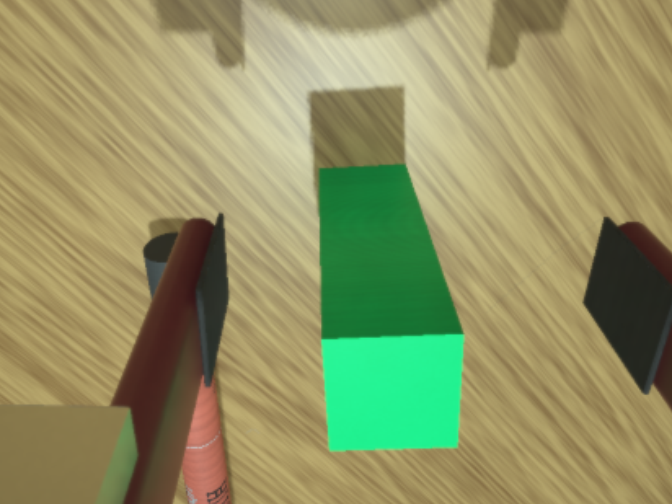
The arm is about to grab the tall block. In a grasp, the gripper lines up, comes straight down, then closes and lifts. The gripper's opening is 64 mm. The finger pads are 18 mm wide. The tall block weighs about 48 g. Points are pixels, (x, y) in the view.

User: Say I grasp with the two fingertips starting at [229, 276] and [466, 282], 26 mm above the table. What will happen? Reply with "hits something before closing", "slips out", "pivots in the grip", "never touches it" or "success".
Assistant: success
